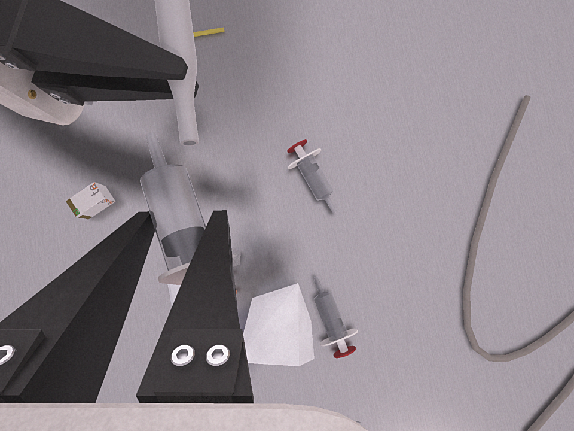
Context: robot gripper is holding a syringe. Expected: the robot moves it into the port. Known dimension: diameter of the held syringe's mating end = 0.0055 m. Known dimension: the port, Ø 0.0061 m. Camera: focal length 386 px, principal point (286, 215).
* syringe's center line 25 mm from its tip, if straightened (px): (156, 191)

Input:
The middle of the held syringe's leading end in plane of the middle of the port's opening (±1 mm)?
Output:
yes
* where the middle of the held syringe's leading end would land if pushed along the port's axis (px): (150, 133)

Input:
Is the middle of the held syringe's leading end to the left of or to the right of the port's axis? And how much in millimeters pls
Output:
16.6 mm left

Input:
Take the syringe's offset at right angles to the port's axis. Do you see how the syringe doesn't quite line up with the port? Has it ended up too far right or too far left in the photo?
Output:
It's ended up too far left.

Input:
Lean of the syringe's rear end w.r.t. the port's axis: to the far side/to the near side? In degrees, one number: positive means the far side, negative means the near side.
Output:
-8.6

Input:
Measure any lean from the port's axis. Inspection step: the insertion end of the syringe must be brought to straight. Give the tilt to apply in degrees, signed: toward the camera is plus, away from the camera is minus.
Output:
8.6°
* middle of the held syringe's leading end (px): (150, 135)

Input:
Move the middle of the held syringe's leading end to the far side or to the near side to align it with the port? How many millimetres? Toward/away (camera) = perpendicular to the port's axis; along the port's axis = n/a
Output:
15.2 mm to the far side

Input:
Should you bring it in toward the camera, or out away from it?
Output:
Out away from it
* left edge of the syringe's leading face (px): (145, 136)
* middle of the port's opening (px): (189, 143)
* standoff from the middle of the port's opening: 0.7 mm
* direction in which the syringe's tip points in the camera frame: [-0.36, -0.91, 0.22]

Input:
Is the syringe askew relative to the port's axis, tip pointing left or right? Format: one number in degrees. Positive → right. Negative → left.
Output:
-10.5

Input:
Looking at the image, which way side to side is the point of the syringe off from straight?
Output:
Left
